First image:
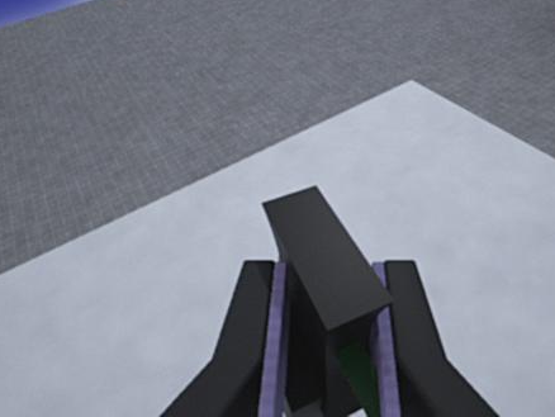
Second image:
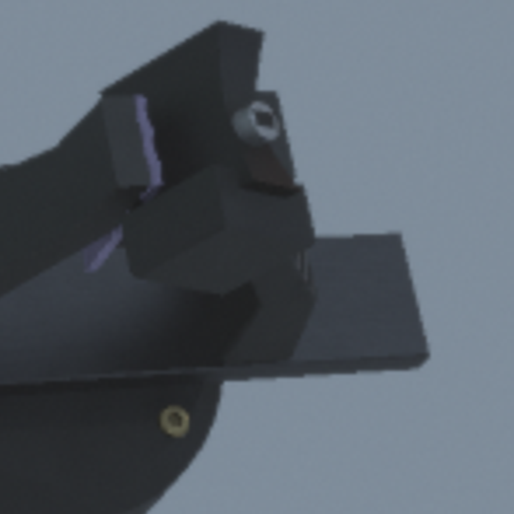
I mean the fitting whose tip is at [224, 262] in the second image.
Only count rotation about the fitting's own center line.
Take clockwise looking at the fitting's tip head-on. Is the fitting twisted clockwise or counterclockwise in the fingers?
Clockwise
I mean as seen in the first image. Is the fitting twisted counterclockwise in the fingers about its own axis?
Yes
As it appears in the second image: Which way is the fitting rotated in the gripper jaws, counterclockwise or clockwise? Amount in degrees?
Clockwise, 26 degrees
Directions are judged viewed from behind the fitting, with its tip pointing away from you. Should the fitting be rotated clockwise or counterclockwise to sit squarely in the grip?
Clockwise
